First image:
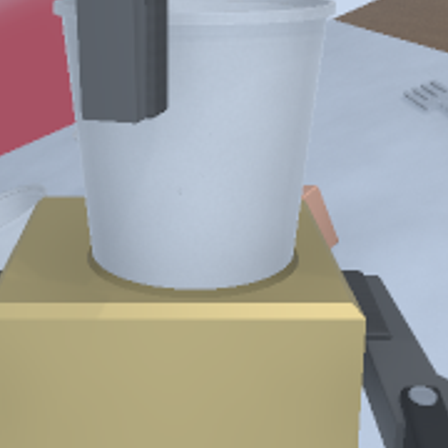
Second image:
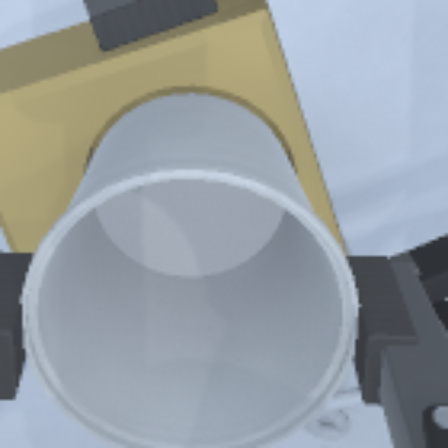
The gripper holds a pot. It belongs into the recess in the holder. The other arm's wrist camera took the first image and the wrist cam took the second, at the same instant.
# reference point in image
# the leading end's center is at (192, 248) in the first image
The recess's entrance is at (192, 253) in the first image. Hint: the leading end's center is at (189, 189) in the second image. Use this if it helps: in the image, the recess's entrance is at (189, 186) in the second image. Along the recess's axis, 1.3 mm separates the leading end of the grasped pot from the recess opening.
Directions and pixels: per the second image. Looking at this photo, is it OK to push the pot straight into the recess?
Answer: Yes. It's lined up and straight, so slide it straight in.
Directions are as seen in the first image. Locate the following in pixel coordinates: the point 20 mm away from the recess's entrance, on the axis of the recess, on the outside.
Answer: (193, 163)
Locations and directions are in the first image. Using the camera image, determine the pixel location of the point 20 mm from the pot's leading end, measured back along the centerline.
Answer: (193, 157)
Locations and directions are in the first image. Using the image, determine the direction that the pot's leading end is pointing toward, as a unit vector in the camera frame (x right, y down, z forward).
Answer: [0.00, 0.97, 0.25]
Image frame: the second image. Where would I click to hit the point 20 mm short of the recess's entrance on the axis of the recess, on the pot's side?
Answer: (189, 230)
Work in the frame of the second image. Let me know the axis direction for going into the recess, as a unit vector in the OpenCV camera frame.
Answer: [0.03, -0.34, 0.94]
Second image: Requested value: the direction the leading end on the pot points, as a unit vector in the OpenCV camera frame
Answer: [0.03, -0.34, 0.94]
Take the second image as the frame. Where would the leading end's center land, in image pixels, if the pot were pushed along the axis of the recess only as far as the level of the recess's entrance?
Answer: (189, 186)
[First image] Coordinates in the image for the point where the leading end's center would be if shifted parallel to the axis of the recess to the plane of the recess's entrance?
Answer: (192, 253)
